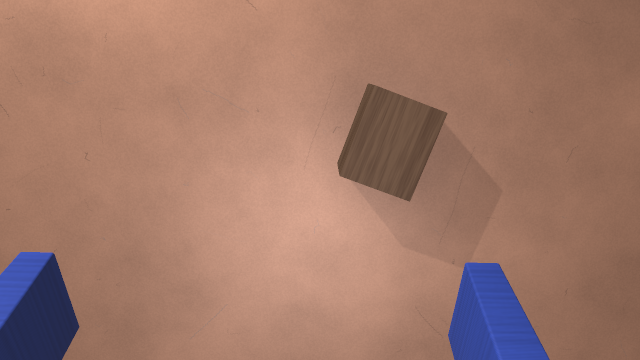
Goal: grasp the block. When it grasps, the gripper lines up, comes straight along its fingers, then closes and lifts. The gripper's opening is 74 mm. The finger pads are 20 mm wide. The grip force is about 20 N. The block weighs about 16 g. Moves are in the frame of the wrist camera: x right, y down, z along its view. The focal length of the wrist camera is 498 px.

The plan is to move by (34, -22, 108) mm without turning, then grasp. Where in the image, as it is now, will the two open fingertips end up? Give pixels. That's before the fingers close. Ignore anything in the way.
(285, 178) and (467, 183)

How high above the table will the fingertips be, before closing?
11 mm

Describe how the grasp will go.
It's held firmly, and lifts cleanly.
